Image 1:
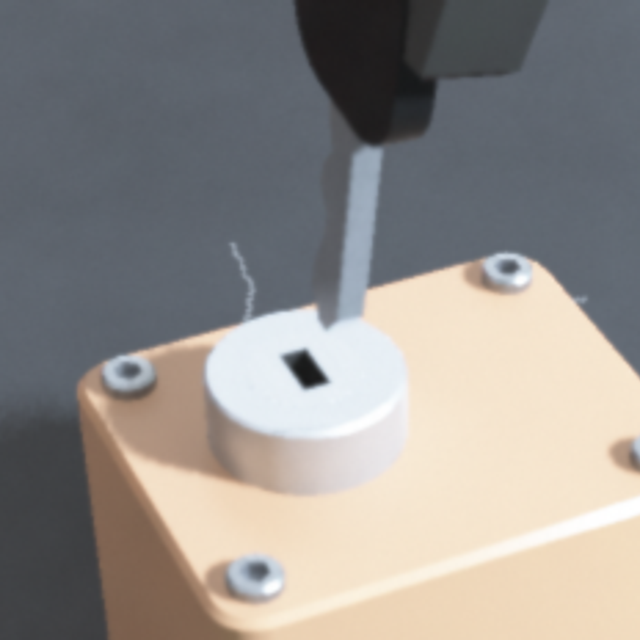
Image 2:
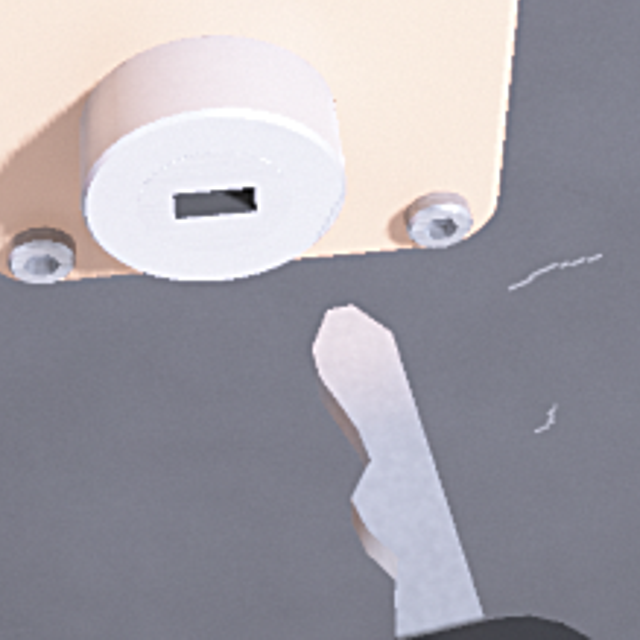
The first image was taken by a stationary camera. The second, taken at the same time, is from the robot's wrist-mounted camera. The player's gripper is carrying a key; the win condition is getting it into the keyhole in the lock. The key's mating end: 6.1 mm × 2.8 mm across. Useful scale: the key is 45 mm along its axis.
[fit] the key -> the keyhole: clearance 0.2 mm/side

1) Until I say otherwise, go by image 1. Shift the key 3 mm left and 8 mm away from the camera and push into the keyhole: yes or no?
No. Swing the key's rear end 5° left and 5° away from the camera, pivoting on its tip. Then make that move, and guide it straight in.
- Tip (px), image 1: (334, 322)
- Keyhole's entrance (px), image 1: (305, 369)
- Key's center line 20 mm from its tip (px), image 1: (351, 150)
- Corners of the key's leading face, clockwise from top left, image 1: (317, 319), (344, 313), (352, 325), (325, 332)
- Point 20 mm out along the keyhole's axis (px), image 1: (298, 199)
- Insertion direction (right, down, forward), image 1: [-0.03, 0.66, 0.75]
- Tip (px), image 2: (340, 319)
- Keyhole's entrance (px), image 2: (215, 202)
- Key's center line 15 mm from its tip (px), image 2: (394, 503)
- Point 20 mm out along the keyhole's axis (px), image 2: (234, 436)
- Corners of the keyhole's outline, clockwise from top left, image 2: (172, 193), (255, 186), (256, 211), (174, 218)
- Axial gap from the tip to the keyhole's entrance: 11 mm
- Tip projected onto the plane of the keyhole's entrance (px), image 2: (321, 194)
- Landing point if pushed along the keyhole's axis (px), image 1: (337, 417)
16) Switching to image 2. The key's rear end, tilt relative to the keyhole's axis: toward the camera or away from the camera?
Toward
